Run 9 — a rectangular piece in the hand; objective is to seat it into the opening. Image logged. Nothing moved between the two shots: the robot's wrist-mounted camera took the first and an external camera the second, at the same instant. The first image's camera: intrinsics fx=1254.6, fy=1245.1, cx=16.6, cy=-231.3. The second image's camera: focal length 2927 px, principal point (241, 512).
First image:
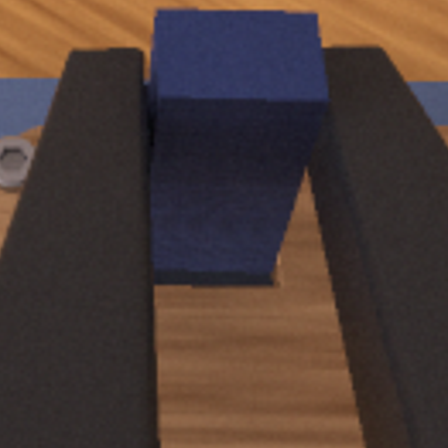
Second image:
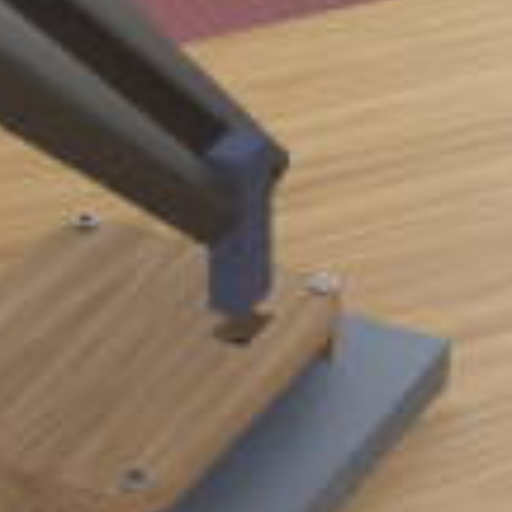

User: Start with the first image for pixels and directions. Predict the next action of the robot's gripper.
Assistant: Shift the rectangular piece 1.0 mm to the right and 1.0 mm further from the camera. Then slide it straight in.

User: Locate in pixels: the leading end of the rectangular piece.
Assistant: (202, 231)

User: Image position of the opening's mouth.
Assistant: (211, 245)

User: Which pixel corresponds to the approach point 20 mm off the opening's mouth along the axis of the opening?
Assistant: (222, 163)

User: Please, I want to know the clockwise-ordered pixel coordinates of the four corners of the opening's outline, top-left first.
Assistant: (145, 205), (272, 207), (280, 286), (147, 284)

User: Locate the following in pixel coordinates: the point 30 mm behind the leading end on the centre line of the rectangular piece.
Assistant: (231, 93)

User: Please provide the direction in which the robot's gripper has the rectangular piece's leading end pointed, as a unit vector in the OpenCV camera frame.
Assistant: [0.03, 0.67, 0.74]

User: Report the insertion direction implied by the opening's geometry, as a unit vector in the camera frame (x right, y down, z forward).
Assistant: [0.06, 0.68, 0.74]

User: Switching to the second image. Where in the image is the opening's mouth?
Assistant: (242, 326)

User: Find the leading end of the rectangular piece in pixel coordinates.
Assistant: (241, 299)

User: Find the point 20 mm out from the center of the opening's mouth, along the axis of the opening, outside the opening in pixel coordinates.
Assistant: (242, 243)

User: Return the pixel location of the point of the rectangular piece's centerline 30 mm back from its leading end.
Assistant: (239, 174)

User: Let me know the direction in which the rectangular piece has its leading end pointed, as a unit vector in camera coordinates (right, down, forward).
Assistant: [0.01, 0.80, 0.60]

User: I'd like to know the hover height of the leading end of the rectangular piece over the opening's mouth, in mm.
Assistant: 5.6 mm

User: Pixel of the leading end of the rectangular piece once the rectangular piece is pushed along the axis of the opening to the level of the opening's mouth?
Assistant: (241, 322)

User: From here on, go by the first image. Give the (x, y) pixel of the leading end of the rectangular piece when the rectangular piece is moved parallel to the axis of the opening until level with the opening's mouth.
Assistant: (200, 252)
